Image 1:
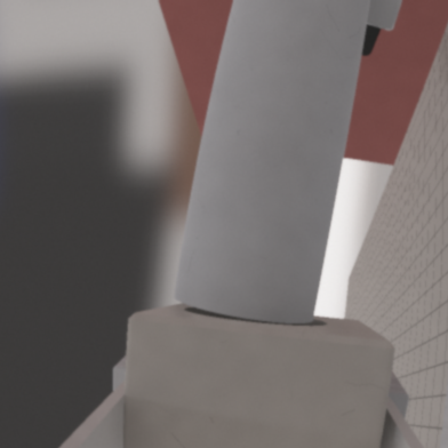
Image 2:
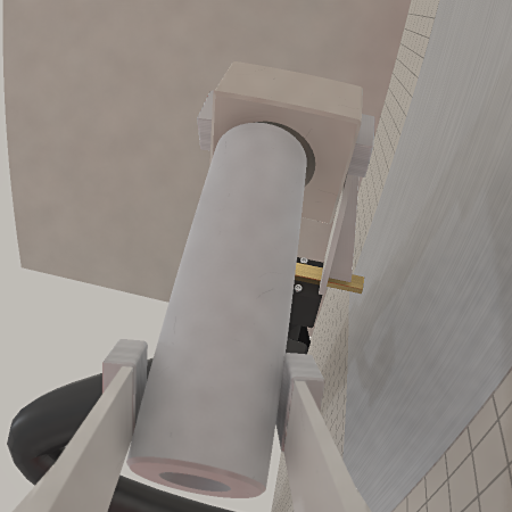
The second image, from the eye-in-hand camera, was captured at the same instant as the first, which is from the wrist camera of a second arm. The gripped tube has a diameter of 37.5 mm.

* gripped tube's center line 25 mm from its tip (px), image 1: [260, 213]
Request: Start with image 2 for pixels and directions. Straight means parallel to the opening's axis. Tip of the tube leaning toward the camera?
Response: Yes
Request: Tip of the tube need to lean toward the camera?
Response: No
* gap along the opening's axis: 2 mm
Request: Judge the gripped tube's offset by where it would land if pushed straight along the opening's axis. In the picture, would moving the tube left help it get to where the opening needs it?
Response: No
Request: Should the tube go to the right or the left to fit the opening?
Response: It should go to the right.
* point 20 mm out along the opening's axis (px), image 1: [263, 239]
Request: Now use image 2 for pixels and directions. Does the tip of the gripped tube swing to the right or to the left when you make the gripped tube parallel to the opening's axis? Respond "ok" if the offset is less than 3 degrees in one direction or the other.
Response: right
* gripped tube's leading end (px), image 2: [260, 160]
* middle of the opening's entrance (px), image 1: [255, 315]
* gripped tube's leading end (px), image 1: [243, 306]
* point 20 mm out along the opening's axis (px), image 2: [260, 190]
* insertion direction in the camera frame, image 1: [-0.11, 0.99, 0.10]
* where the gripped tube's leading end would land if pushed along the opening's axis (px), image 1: [243, 313]
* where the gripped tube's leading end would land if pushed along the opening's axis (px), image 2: [261, 157]
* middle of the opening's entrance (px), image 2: [269, 160]
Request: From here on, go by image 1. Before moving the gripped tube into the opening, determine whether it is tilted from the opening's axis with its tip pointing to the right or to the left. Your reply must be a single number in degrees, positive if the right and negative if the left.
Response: -4
